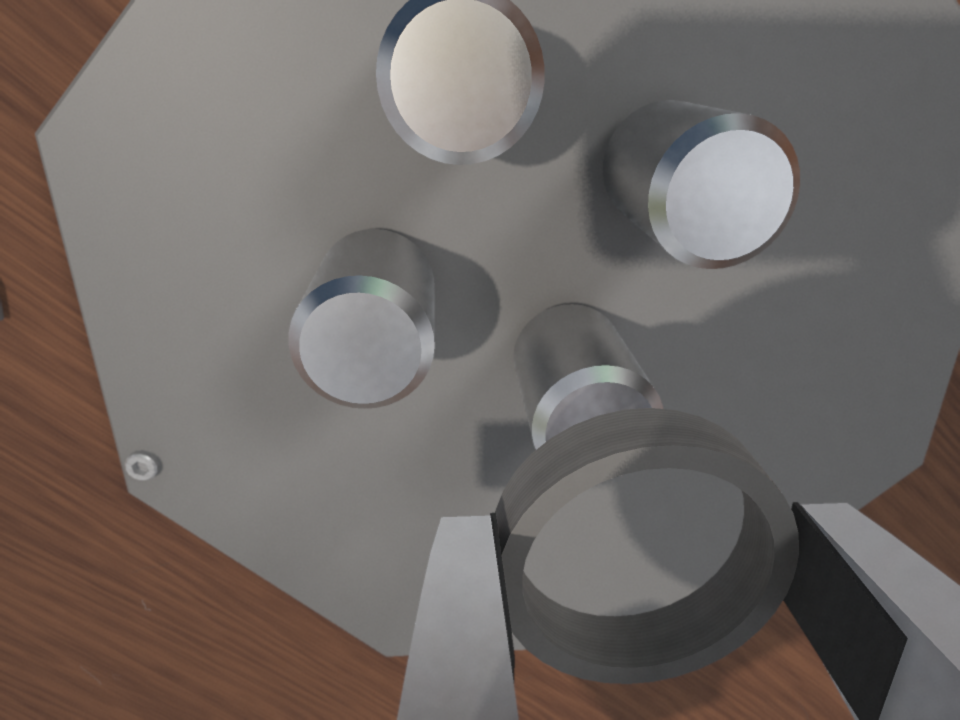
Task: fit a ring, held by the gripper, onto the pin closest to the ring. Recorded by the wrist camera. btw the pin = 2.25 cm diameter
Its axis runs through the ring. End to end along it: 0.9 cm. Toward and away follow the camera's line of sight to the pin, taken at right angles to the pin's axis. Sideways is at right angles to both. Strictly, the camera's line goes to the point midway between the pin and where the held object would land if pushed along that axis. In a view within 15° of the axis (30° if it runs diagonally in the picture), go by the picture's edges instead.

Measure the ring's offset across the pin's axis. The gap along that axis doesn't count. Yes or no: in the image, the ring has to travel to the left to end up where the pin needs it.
No
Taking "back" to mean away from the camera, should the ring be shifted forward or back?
forward
